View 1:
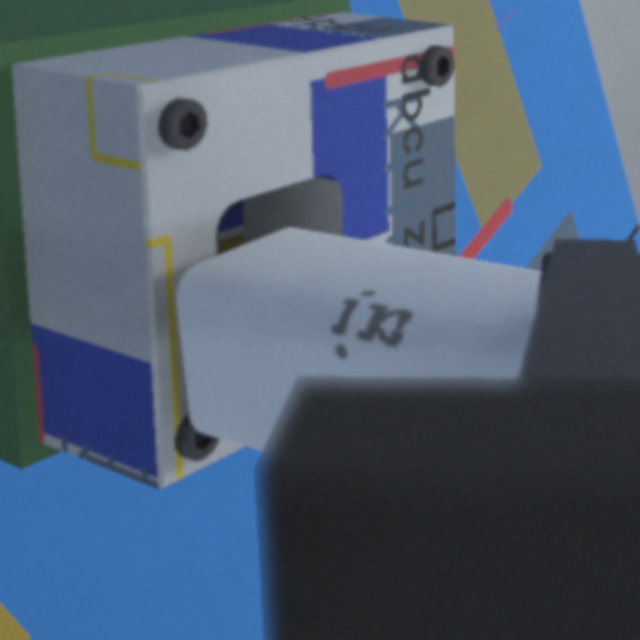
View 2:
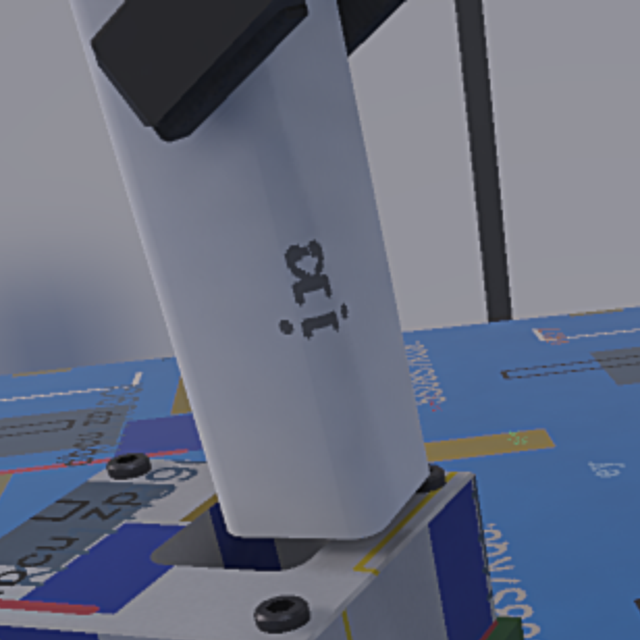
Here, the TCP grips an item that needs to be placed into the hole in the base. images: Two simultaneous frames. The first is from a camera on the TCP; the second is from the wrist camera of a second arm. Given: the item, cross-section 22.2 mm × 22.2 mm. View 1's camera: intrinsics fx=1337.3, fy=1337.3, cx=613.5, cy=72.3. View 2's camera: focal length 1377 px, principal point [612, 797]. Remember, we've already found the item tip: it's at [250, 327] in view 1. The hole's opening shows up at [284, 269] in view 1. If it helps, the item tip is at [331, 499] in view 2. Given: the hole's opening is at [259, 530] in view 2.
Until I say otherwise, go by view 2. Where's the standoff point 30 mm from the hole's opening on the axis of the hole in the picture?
[202, 300]
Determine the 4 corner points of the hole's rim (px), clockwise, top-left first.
[138, 563], [229, 492], [374, 499], [295, 573]
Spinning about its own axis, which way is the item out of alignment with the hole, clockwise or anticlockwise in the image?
It's out anticlockwise.
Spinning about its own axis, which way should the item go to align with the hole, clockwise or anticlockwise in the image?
It should go clockwise.
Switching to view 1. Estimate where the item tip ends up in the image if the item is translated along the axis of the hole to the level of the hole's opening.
[235, 323]
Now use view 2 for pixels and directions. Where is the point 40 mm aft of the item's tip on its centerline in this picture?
[252, 180]
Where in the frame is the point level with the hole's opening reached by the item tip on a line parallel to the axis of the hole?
[335, 518]
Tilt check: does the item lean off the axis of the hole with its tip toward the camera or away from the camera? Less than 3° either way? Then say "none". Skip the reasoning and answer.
none
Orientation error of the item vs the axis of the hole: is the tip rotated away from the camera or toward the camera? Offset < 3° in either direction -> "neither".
neither
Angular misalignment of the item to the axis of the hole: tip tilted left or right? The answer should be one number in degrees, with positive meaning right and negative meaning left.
1.8
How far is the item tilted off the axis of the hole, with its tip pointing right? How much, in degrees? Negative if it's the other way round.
1.8
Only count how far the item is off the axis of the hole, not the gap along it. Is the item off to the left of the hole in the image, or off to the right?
It's off to the right.
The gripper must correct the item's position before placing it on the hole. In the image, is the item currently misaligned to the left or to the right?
To the right
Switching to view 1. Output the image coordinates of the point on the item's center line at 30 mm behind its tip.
[431, 369]
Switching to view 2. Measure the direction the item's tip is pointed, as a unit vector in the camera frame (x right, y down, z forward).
[0.11, 0.80, 0.60]
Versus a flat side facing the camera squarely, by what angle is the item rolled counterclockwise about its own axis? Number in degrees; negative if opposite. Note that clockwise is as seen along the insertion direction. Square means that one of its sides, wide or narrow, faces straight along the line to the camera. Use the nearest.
-29.6
